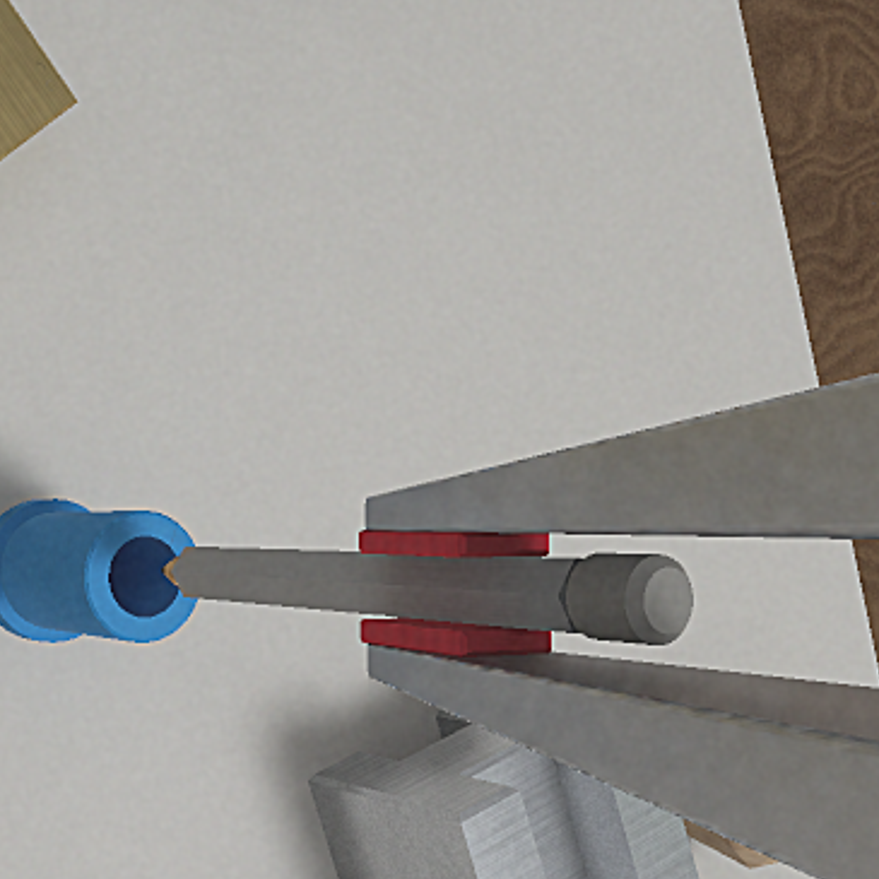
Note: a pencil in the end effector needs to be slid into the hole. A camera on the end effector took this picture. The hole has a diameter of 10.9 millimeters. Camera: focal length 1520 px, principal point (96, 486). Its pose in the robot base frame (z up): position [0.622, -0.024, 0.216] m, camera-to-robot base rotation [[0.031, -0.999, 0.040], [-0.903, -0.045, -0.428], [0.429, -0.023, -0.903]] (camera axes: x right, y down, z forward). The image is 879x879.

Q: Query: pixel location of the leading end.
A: (163, 569)

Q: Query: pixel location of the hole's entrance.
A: (145, 576)

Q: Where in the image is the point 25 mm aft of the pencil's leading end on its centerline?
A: (264, 576)

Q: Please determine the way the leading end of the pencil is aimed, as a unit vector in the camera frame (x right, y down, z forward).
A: [-0.43, 0.02, 0.90]

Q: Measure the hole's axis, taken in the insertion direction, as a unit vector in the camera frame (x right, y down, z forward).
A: [-0.43, 0.02, 0.90]

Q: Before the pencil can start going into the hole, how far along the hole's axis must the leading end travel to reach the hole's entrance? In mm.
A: 4.5 mm

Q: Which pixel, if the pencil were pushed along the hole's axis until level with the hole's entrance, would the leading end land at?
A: (147, 569)

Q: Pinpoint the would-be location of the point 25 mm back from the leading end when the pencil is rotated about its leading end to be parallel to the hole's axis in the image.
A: (264, 575)

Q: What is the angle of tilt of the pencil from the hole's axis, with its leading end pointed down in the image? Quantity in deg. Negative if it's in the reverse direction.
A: -0.1

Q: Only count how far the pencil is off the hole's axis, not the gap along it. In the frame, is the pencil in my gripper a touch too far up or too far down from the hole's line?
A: up

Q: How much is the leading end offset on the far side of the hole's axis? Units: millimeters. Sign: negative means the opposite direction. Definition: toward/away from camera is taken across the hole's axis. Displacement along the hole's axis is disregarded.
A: 0.3

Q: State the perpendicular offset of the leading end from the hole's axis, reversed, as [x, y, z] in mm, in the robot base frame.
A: [-1.0, 0.3, 0.0]

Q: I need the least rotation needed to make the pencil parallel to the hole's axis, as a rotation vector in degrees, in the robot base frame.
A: [0, 0, 0]

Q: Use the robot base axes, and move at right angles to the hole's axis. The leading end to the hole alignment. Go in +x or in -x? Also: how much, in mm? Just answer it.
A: 1.0 mm -x

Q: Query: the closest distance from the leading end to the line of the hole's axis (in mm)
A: 1.1
